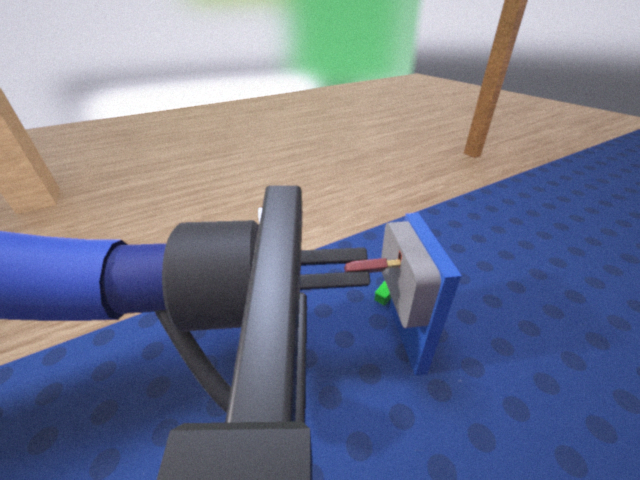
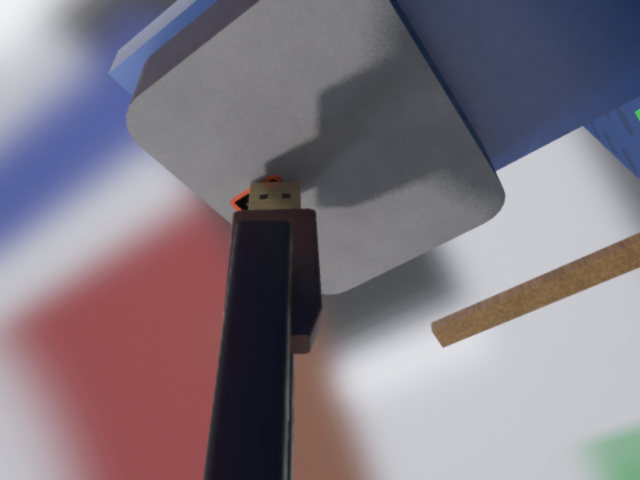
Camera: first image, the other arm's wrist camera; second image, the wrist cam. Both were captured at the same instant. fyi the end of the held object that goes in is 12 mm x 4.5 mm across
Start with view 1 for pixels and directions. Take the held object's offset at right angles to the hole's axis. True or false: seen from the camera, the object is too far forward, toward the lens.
False
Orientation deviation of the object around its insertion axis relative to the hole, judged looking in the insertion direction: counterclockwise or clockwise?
clockwise
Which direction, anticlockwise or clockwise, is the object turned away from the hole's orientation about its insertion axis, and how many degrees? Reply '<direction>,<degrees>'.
clockwise,35.5
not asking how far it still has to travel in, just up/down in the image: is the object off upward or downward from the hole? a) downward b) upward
a
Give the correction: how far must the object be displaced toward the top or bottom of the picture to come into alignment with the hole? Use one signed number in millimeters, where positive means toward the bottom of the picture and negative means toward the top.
-3.3 mm
